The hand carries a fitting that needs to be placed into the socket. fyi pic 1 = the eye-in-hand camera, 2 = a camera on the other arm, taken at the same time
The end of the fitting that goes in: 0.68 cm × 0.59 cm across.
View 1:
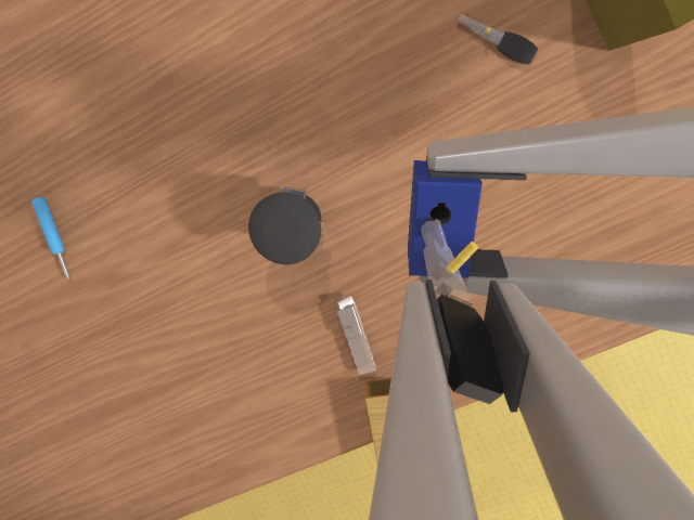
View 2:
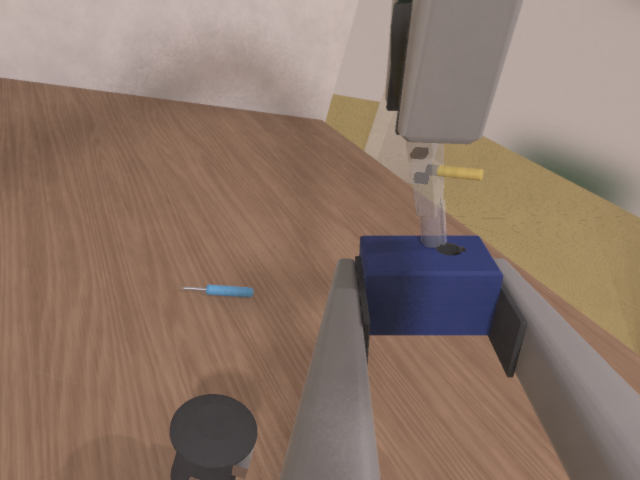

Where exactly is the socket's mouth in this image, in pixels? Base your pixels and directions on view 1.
(440, 215)
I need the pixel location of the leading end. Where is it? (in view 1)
(430, 227)
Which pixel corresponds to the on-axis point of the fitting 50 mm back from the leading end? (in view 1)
(465, 350)
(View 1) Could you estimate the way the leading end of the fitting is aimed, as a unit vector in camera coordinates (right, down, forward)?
[-0.06, -0.66, 0.75]
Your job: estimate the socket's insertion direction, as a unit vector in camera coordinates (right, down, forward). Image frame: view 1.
[0.07, -0.51, 0.86]
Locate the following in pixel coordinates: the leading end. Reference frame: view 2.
(432, 241)
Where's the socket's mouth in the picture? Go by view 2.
(448, 248)
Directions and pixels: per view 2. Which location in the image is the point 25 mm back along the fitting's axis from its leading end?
(426, 161)
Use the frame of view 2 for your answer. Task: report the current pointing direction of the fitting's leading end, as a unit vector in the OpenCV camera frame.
[0.19, 0.79, 0.59]
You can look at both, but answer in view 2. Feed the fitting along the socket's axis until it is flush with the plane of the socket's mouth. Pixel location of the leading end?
(431, 243)
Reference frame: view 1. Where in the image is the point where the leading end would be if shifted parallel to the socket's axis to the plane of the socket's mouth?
(430, 226)
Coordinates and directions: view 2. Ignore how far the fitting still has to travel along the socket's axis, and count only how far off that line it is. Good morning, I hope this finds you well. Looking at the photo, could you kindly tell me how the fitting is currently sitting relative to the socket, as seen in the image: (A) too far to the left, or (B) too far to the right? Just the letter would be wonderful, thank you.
A
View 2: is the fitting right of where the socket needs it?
no
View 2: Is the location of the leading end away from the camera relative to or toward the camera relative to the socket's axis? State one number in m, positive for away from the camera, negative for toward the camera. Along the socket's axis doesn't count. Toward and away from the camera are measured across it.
0.002
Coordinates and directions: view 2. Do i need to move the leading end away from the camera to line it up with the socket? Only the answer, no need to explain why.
no
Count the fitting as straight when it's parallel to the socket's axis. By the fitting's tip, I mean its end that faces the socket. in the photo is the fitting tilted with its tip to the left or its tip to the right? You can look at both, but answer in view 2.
right
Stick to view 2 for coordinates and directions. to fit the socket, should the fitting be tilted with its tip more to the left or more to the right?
left
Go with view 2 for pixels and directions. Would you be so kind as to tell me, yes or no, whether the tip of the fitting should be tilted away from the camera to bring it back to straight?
No
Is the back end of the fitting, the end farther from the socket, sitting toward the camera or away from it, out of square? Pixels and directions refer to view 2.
Toward the camera
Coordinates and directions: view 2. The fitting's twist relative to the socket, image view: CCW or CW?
CW
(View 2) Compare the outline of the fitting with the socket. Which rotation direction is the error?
Clockwise
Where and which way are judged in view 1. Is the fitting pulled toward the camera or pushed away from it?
pushed
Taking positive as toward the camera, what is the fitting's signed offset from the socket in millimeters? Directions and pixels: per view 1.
-3 mm
